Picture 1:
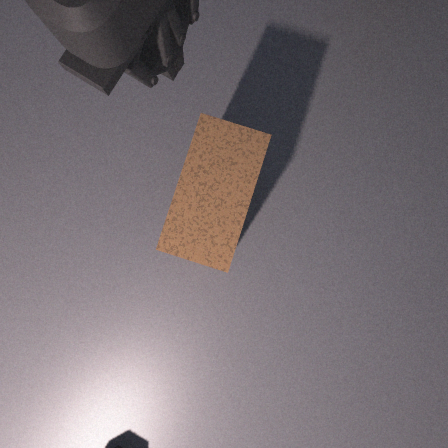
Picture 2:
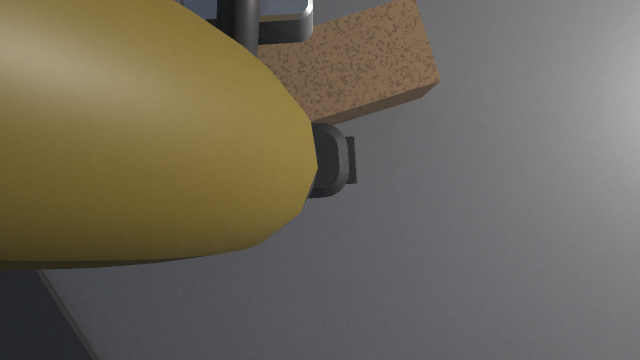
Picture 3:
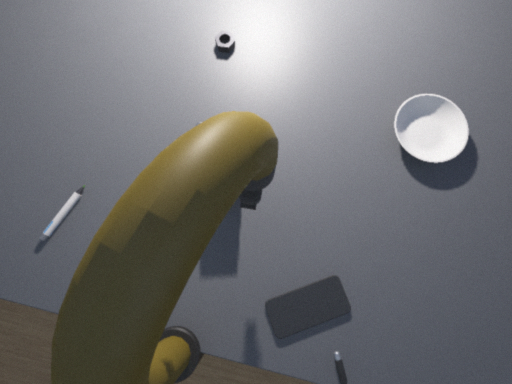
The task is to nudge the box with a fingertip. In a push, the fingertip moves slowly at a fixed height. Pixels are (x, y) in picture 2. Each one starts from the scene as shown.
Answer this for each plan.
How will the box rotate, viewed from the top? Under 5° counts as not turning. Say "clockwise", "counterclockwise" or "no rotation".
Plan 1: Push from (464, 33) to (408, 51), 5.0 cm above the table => no rotation
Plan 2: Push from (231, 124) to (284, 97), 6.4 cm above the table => no rotation
